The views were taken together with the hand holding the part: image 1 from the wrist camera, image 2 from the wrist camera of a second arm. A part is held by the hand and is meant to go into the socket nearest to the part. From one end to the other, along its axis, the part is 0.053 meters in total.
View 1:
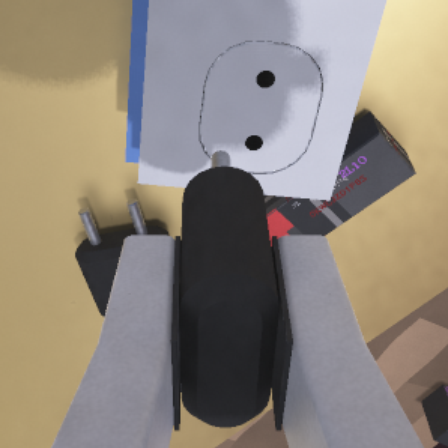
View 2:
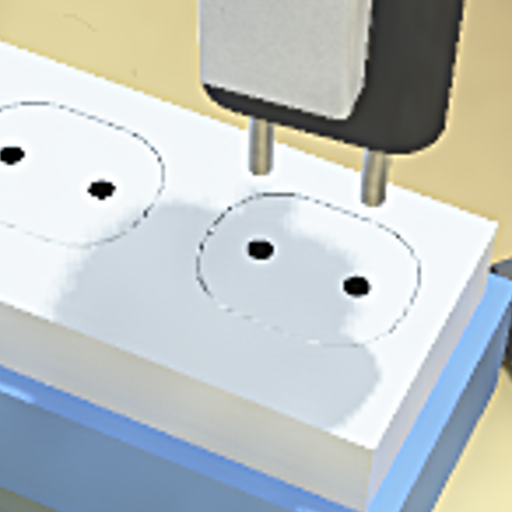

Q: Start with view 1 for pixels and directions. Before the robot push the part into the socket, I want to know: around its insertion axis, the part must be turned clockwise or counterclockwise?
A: Clockwise
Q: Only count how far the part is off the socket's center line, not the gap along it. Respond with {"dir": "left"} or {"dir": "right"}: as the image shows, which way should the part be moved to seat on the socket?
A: {"dir": "right"}
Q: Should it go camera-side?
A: Yes.
